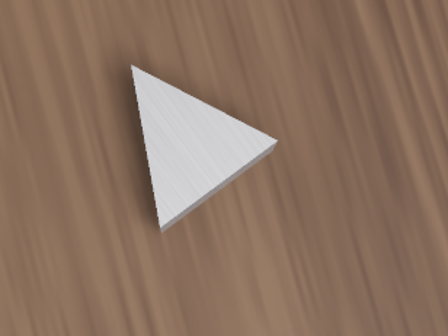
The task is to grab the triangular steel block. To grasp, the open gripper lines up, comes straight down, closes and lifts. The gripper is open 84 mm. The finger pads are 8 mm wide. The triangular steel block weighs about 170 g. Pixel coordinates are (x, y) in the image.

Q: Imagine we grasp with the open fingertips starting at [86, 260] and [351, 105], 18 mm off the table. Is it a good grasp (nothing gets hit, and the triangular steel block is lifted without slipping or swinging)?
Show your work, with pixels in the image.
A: Way in: clear.
The fingers overlap it by 9 mm from their tips.
Width at the pads: 38 mm
Once gripped, the pads press on it head-on.
Weight: about 170 g
Center of mass: [189, 149], 12 mm horizontally from the middle of where it's gripped
The pads can hold that.
Answer: Yes
